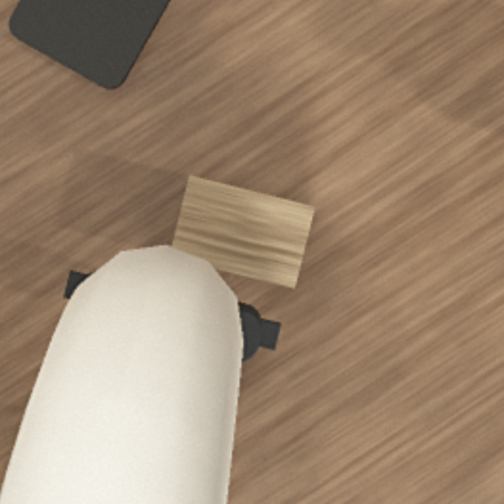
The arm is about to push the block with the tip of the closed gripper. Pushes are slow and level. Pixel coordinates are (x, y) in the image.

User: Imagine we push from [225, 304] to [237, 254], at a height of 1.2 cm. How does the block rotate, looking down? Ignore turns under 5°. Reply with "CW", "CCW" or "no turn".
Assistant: no turn
